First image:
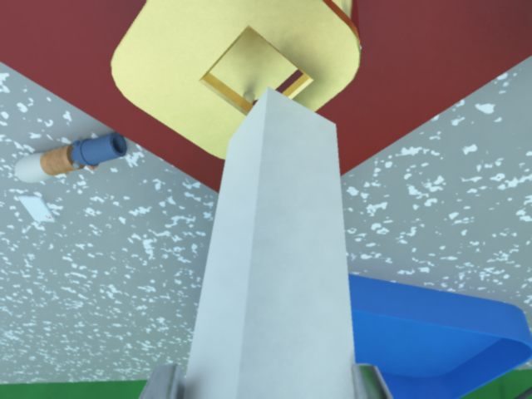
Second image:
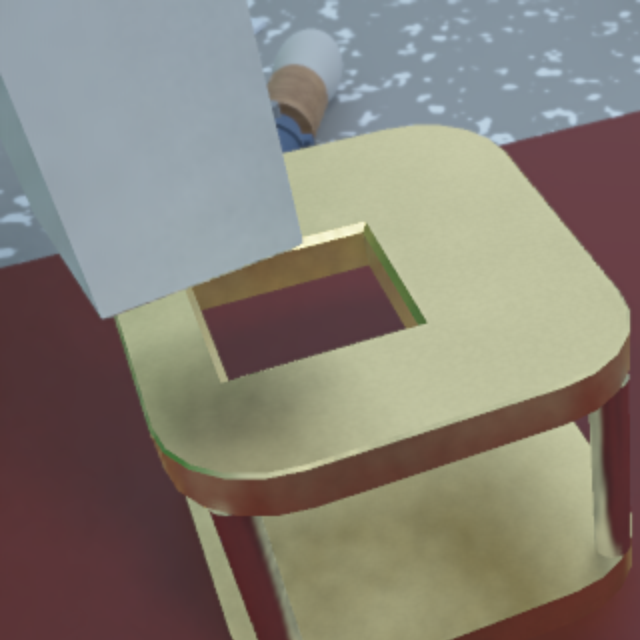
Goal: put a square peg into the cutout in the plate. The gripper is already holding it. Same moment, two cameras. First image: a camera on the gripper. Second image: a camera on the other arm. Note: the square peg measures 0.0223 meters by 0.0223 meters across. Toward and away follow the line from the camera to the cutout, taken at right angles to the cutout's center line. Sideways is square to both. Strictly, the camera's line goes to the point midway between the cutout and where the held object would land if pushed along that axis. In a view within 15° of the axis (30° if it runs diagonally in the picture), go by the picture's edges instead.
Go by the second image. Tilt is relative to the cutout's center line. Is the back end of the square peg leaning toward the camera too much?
Yes
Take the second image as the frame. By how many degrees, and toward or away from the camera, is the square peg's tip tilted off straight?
3 degrees, away from the camera.
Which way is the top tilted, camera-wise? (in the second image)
Toward the camera.
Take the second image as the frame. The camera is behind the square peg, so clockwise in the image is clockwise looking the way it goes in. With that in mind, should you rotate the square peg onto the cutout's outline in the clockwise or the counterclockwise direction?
Rotate it in the clockwise direction.
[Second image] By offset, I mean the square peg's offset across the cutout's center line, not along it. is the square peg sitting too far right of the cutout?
no
